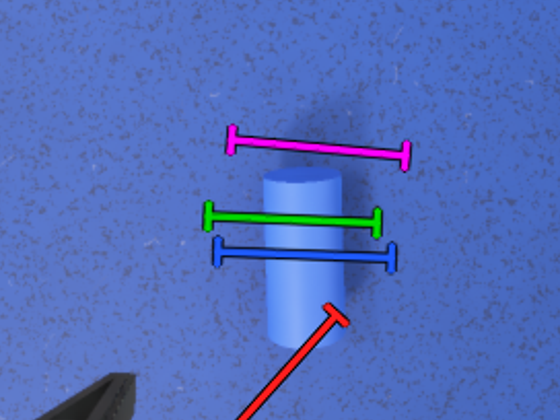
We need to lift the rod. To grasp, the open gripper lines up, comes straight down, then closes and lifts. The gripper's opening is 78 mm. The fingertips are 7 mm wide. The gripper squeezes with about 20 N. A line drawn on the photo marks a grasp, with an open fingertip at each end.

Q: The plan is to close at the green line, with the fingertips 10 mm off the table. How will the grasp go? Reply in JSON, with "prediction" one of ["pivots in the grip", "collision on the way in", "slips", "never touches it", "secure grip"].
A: {"prediction": "secure grip"}
